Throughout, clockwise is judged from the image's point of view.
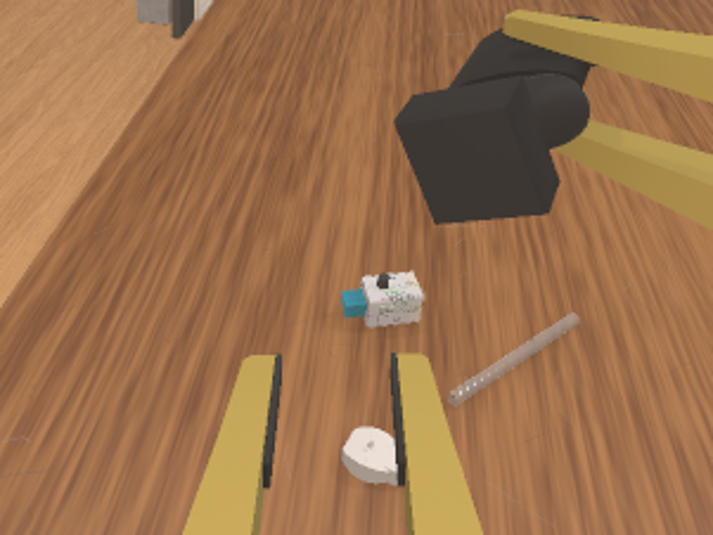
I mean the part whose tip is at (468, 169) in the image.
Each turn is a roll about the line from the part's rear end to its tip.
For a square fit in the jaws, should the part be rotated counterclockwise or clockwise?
Clockwise
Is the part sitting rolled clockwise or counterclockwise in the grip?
Counterclockwise
